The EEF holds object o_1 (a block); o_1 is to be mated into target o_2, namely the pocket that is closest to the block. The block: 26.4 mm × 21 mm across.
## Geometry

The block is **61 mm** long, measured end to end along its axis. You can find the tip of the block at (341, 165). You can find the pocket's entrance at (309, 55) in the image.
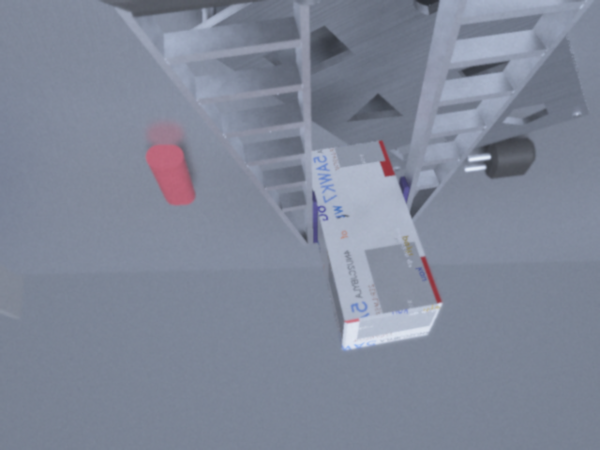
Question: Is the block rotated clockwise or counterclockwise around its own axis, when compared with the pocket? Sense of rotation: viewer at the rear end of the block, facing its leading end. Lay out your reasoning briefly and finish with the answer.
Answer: Across its leading end, its midline runs from (306, 171) to (377, 160)
Matched to the pocket, that would run from (313, 183) to (372, 146)
So it's rolled about 35° clockwise
Answer: Clockwise

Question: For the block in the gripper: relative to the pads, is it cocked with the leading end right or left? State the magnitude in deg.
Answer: 0 degrees

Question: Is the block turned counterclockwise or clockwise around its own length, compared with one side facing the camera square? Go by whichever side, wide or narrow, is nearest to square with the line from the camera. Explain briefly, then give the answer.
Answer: Across its leading end, its midline runs from (306, 171) to (377, 160)
Square to the camera, that would run from (307, 176) to (376, 155)
So it's rolled about 13° clockwise
Answer: Clockwise

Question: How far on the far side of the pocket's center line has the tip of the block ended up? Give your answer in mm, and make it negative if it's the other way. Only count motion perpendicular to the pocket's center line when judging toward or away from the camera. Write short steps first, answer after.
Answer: Leading end at (341, 165), pocket at (309, 55)
Gap along the axis ≈ 48.5 mm
Pushed straight in, it lands at (329, 46)
Its miss has a component of 7.3 px closer to the camera
Scale that way ≈ 1.6 px/mm
Offset = 7.3 / 1.6 = 4.6 mm
Answer: -4.6

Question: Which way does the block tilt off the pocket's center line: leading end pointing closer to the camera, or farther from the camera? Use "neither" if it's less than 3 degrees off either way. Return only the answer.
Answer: Farther

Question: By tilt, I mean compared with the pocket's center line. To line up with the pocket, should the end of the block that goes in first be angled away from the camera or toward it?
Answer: toward

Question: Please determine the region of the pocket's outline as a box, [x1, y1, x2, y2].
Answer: [262, 25, 355, 81]

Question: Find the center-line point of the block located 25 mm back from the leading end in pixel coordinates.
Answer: (359, 224)

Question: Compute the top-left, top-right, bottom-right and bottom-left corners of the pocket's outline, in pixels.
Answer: (262, 56), (324, 25), (355, 55), (297, 81)

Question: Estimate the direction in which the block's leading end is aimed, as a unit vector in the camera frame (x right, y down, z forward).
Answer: [-0.18, -0.81, 0.56]

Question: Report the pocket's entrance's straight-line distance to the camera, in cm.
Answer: 20.2 cm

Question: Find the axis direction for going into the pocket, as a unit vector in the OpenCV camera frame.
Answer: [-0.07, -0.95, 0.29]

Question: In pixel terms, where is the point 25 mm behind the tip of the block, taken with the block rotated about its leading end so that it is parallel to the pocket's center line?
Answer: (348, 235)
